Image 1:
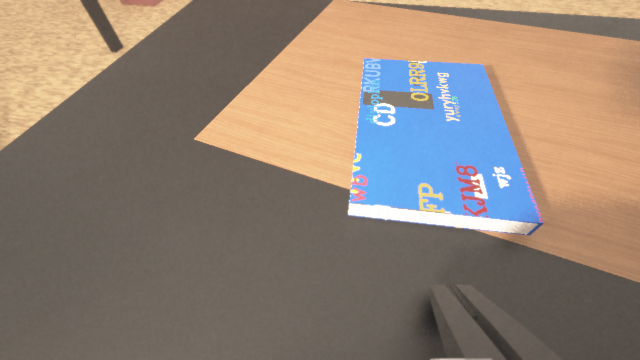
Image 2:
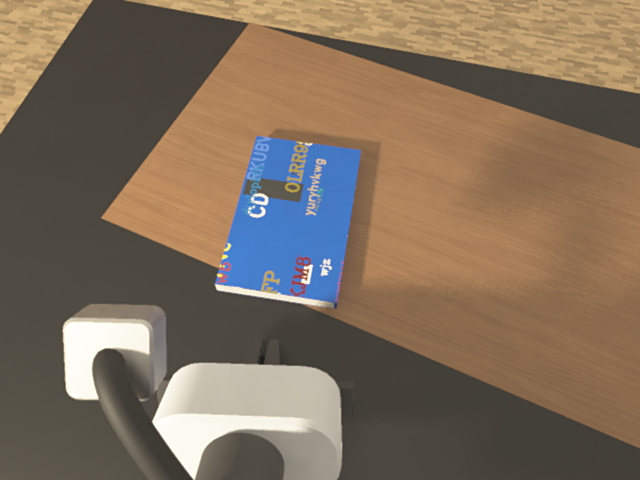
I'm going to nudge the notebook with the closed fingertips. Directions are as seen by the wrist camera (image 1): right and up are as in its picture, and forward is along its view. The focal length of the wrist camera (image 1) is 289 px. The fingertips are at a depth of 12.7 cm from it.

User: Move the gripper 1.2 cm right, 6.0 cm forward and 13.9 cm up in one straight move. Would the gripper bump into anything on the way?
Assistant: No

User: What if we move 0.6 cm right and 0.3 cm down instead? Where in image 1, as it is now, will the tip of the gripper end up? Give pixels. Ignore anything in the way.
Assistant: (462, 295)

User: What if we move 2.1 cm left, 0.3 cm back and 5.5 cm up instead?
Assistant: (402, 162)
